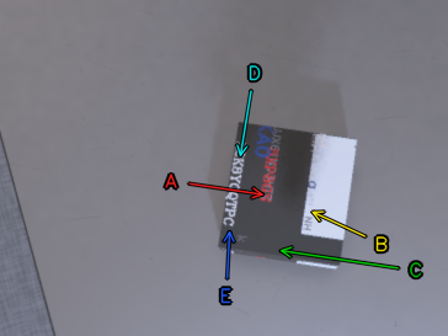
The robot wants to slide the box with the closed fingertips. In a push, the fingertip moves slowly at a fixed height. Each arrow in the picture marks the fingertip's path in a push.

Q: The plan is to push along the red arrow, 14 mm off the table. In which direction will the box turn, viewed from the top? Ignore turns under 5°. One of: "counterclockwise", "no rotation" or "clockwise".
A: no rotation
